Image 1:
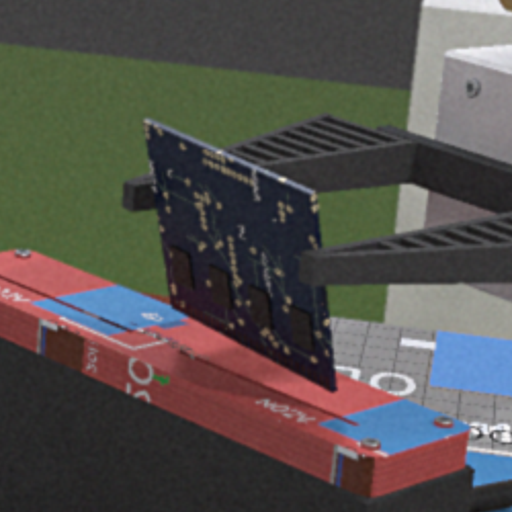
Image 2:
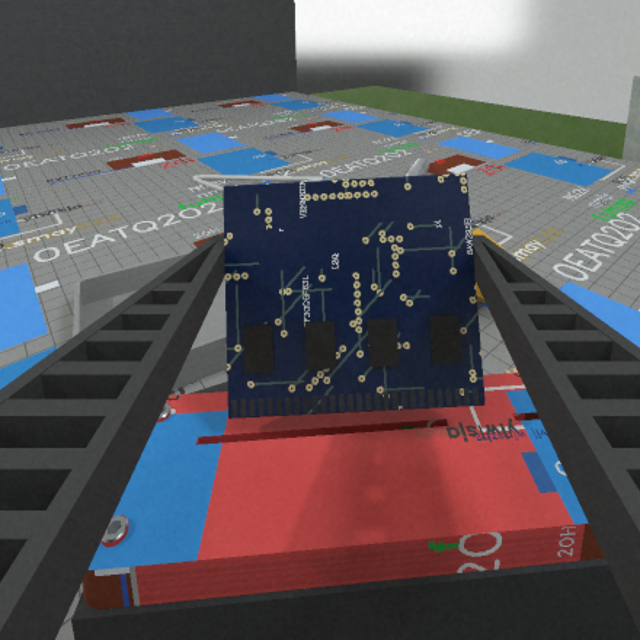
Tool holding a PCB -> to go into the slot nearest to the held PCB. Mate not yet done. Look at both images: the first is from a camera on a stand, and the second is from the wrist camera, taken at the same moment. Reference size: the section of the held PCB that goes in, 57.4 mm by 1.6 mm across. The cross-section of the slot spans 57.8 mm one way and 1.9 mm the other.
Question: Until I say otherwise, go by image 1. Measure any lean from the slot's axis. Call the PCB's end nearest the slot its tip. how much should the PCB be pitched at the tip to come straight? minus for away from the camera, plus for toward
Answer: +14.9°
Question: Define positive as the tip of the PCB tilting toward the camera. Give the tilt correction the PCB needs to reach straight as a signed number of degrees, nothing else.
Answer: 14.9
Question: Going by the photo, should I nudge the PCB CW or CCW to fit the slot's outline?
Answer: Nudge it 4.6° CCW.
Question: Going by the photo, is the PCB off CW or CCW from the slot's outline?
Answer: It's off 4.6° CW.
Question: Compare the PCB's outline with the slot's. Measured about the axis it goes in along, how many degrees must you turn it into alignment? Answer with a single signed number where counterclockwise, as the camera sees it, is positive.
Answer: +4.6 degrees
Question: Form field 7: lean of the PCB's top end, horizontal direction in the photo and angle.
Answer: Left, 10.9°
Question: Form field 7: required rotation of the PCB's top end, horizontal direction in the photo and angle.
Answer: Right, 10.9°
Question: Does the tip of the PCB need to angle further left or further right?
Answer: Further left
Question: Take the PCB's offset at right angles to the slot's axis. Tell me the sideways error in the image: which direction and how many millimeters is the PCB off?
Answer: Left, 4.1 mm
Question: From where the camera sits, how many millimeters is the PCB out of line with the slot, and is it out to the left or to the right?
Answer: 4.1 mm, to the left
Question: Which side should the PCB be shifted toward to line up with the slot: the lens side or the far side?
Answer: the lens side
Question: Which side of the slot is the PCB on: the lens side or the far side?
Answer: the far side
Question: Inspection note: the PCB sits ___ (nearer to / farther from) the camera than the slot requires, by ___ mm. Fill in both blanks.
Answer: Farther from, 6.1 mm
